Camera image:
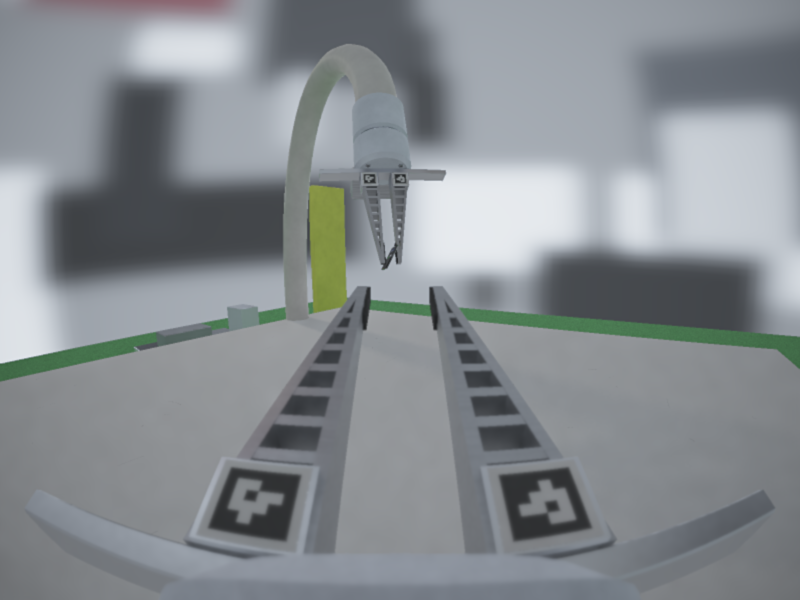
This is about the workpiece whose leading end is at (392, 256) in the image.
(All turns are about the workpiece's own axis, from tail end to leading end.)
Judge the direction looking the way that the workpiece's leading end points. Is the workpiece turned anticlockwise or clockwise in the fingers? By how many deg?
Anticlockwise, 28.8 degrees
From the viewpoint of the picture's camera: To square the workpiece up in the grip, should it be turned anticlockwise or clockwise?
Anticlockwise
